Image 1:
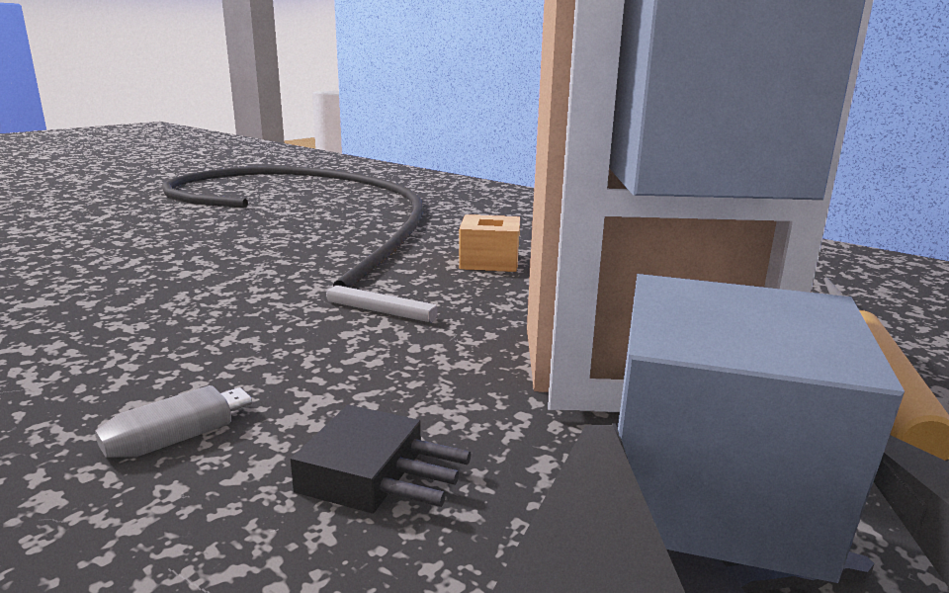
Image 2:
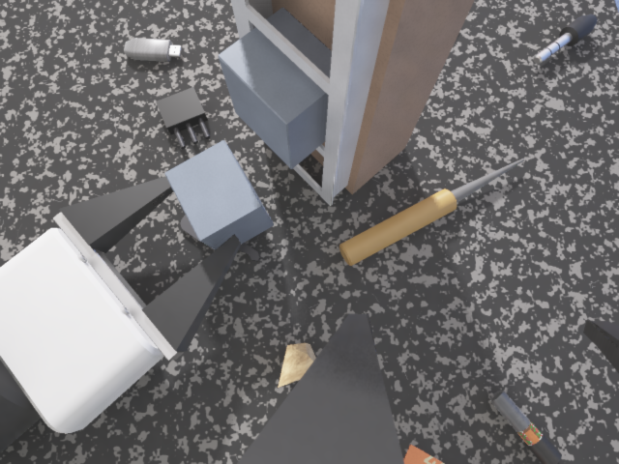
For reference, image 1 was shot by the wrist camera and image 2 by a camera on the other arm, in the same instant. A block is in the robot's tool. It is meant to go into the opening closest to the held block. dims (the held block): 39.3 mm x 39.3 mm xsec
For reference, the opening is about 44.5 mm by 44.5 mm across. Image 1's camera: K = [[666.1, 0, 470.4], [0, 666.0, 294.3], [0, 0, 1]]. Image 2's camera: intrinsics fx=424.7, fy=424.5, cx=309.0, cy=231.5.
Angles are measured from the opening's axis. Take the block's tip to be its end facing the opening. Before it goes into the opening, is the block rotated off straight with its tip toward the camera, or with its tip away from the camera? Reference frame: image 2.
It's rotated with its tip toward the camera.

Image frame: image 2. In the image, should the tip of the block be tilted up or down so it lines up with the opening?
up

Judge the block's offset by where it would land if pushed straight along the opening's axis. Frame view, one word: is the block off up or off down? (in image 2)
down

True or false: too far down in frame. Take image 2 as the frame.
True

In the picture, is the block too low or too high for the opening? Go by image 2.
It's too low in the picture.

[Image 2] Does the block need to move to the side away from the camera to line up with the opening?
No

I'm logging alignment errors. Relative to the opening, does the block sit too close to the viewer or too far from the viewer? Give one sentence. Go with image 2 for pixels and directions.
It sits too far from the viewer.
